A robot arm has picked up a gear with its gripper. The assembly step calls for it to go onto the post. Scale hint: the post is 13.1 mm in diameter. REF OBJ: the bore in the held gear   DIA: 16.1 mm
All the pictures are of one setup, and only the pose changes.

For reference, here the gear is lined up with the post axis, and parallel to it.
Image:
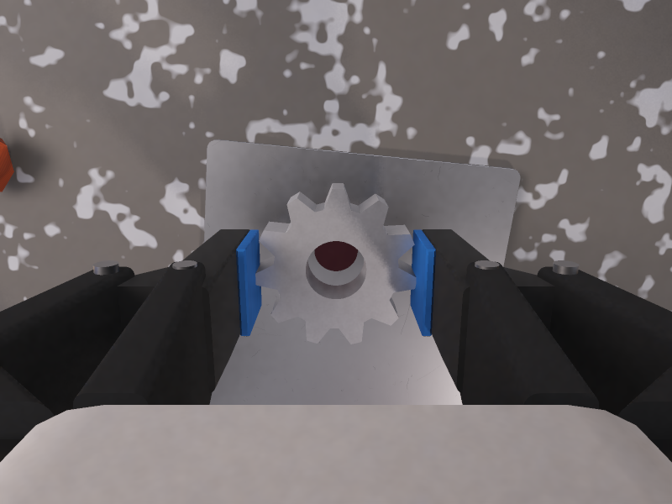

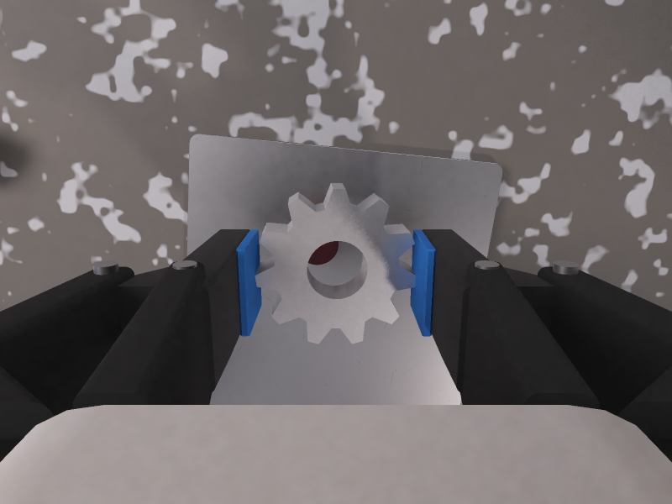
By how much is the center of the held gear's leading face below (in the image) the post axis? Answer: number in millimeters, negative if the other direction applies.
1.8
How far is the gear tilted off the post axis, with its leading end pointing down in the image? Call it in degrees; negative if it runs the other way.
0
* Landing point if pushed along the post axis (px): x=334, y=249

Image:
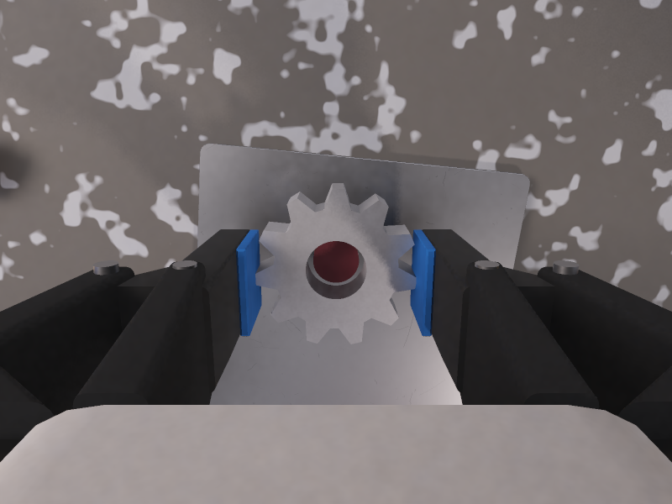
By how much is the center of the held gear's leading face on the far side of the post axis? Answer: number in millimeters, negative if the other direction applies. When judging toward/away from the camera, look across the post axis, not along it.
-0.7
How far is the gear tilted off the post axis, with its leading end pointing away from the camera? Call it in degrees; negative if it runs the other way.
0
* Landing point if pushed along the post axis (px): x=336, y=258

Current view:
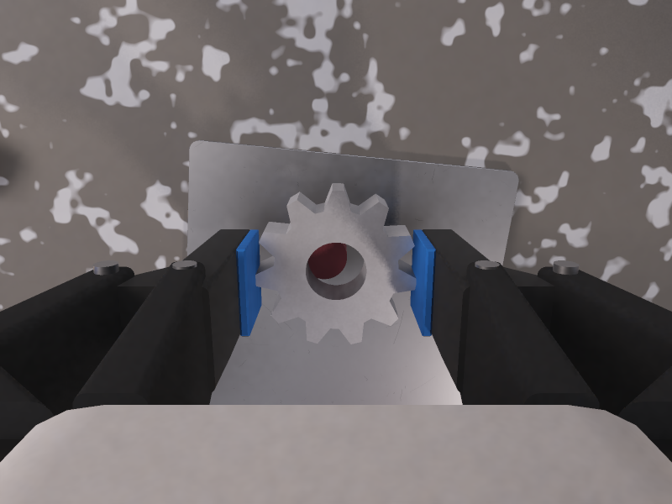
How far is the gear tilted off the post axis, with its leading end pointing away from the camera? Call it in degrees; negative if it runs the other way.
-2
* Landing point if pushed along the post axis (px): x=336, y=257

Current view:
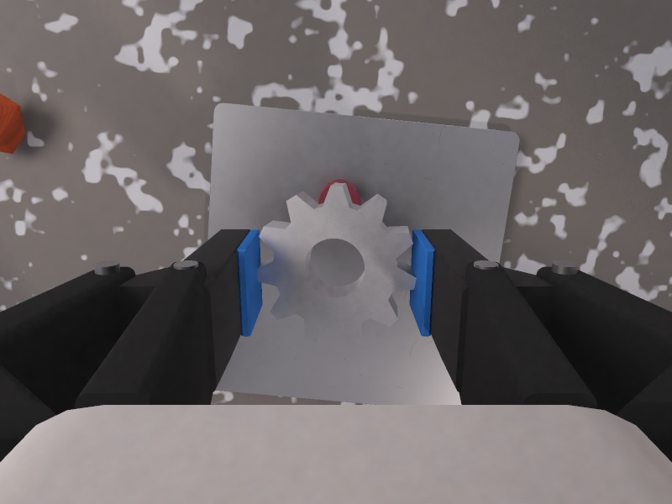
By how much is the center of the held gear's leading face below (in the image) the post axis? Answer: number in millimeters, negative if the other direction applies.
13.9
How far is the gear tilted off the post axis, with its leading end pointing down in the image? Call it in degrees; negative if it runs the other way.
0
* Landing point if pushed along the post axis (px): x=338, y=249

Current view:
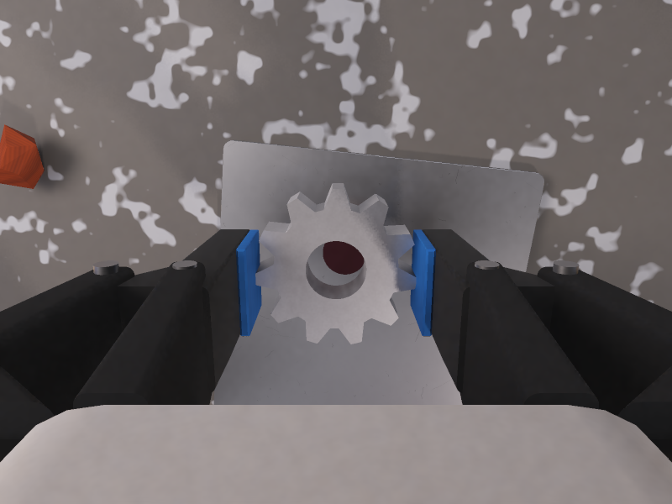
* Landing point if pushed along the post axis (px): x=338, y=252

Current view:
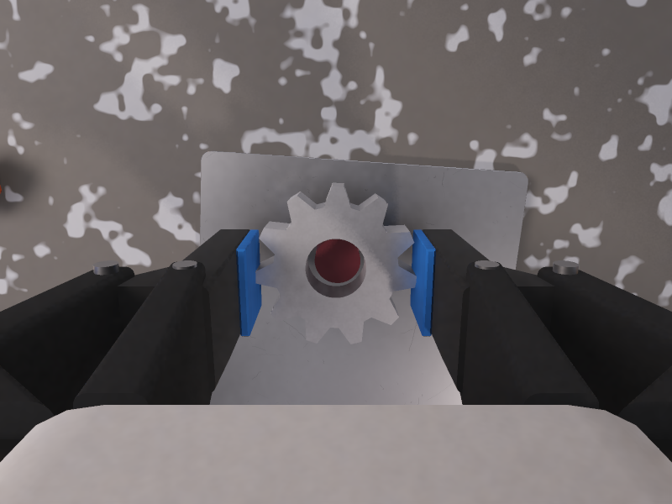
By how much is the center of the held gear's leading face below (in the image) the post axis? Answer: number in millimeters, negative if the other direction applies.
-0.6
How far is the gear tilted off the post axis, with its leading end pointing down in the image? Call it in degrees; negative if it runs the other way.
0
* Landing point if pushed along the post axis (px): x=336, y=258

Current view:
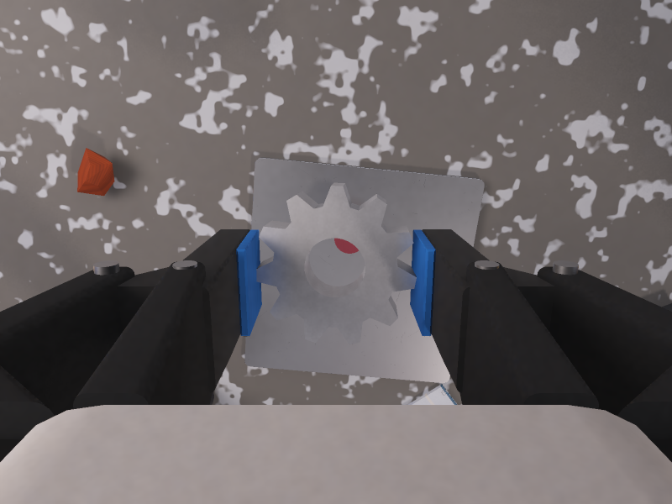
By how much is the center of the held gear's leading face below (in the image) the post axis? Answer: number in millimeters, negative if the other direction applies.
-12.6
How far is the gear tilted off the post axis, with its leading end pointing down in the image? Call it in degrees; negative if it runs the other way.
5
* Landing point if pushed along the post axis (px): x=337, y=209
